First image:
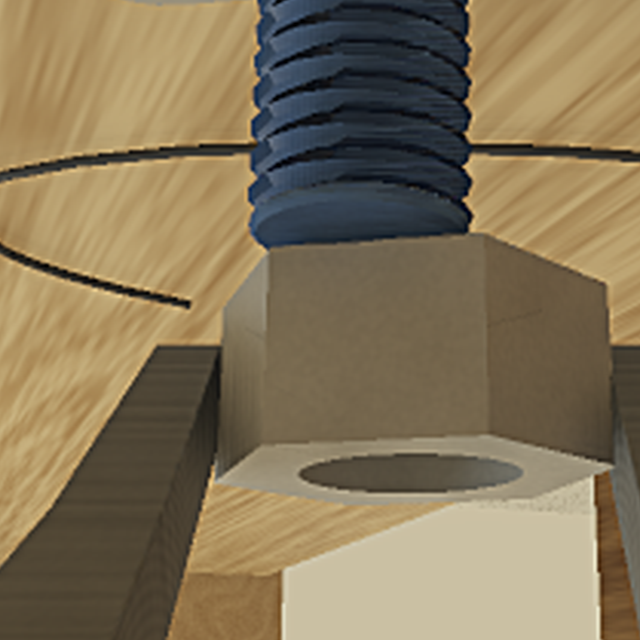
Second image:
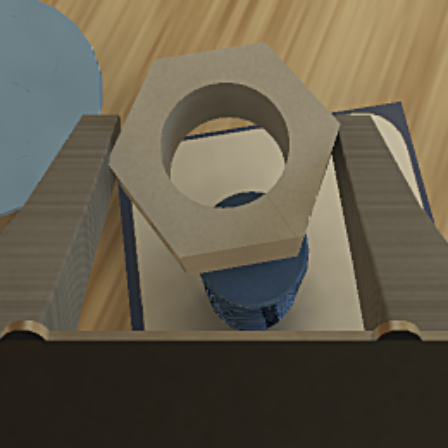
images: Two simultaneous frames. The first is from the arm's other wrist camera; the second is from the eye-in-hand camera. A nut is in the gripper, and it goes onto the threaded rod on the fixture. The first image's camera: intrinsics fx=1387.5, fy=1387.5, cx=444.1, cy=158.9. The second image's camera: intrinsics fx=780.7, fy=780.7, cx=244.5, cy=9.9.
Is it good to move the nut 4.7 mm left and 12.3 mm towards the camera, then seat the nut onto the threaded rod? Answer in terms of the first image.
Yes. It's already straight, so go ahead.
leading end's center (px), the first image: (410, 293)
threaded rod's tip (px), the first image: (359, 237)
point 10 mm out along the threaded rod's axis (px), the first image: (357, 350)
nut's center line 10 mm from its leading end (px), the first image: (411, 398)
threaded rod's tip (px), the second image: (252, 246)
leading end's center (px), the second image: (228, 172)
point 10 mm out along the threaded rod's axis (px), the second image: (252, 235)
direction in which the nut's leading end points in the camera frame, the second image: [0.01, 0.46, 0.89]
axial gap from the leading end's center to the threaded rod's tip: 1.2 mm
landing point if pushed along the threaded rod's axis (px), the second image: (228, 174)
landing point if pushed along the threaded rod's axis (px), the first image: (411, 281)
